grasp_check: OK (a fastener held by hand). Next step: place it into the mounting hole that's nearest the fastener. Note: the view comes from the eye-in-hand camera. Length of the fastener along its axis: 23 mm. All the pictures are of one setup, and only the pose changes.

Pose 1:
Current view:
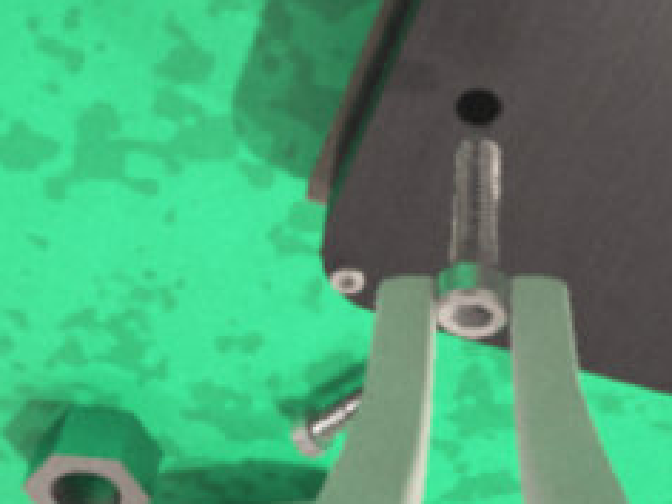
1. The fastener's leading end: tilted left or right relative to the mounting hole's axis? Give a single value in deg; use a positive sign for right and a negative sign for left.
2
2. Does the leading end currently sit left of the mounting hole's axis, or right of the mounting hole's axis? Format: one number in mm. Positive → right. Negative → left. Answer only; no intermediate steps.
0.1

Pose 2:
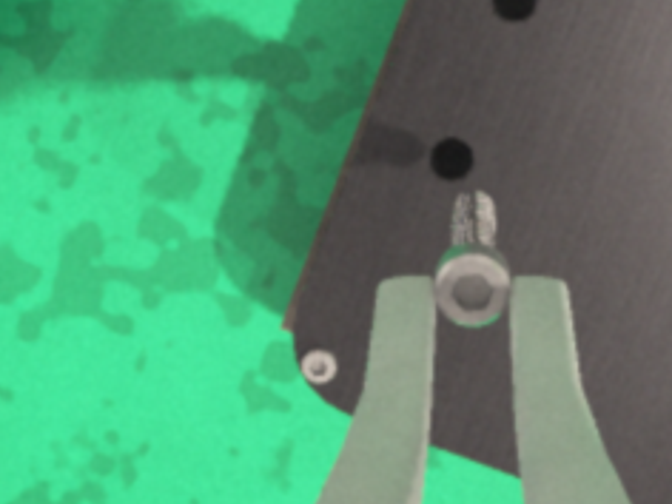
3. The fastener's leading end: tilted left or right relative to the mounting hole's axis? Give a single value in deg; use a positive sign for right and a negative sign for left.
0
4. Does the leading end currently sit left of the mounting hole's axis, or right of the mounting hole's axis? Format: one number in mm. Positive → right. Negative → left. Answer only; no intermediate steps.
3.0

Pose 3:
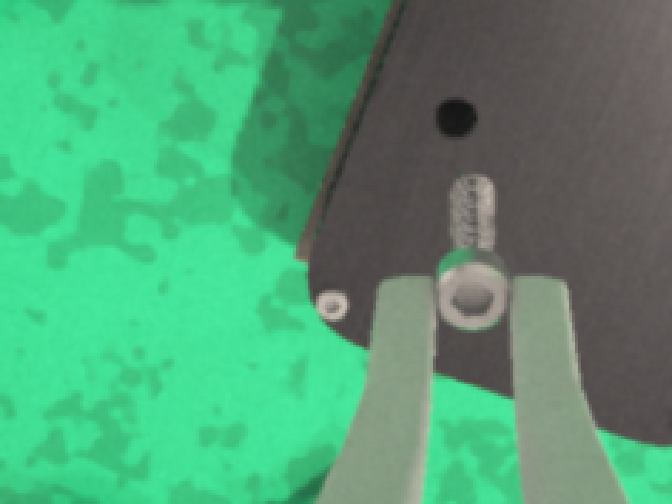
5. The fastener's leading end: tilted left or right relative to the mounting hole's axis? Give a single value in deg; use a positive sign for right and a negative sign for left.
0
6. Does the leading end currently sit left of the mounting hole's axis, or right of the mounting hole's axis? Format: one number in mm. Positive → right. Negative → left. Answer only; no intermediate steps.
2.4

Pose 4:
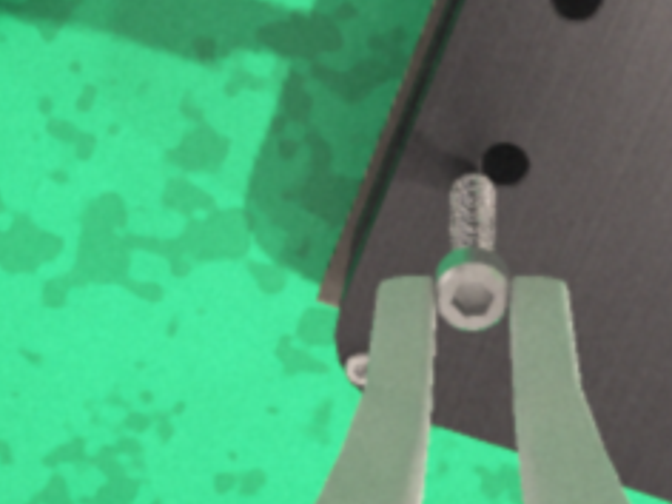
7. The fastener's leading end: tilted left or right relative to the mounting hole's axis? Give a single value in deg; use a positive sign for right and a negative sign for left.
0
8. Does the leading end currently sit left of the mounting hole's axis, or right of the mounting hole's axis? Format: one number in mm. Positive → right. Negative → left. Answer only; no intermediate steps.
-3.9
